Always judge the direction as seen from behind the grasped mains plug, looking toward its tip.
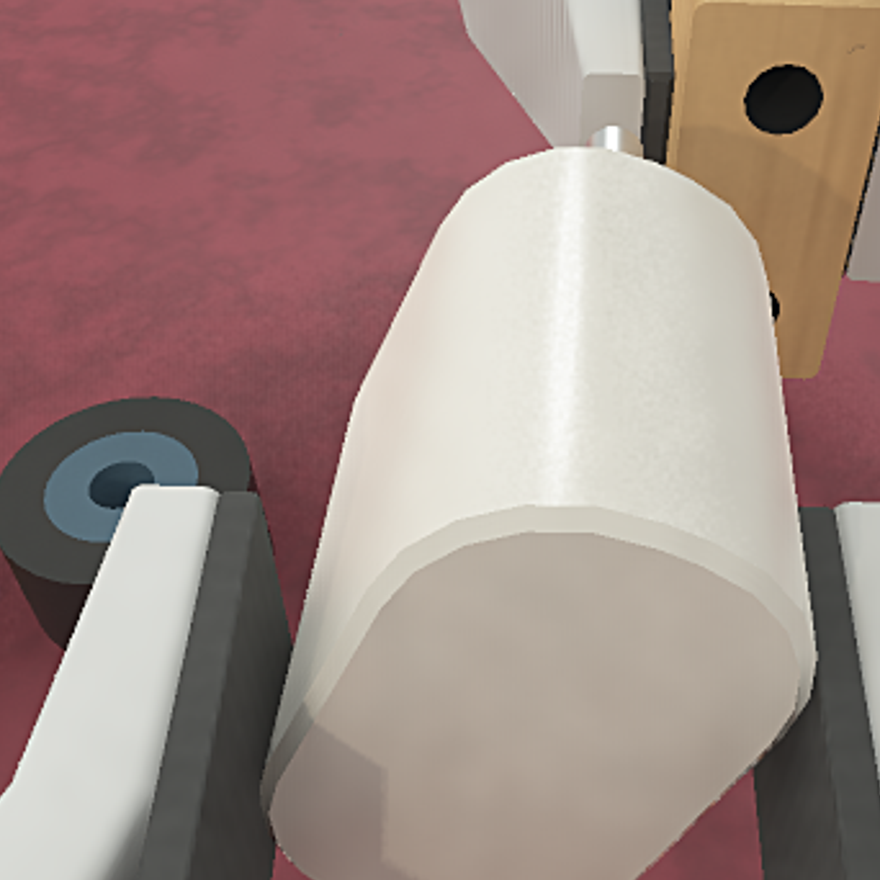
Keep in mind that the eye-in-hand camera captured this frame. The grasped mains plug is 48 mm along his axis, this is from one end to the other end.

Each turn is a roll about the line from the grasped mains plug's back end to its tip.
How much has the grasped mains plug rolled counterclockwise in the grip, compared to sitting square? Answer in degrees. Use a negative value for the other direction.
-24.2
